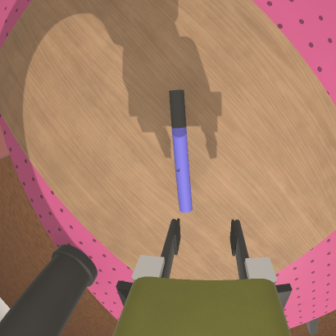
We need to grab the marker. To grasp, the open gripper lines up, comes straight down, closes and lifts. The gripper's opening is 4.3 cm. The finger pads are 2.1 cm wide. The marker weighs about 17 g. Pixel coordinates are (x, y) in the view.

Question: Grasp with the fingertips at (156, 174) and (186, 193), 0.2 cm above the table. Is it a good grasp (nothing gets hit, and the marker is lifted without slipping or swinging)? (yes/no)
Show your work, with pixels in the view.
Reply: Way in: a finger hits the marker at (184, 200).
Answer: no
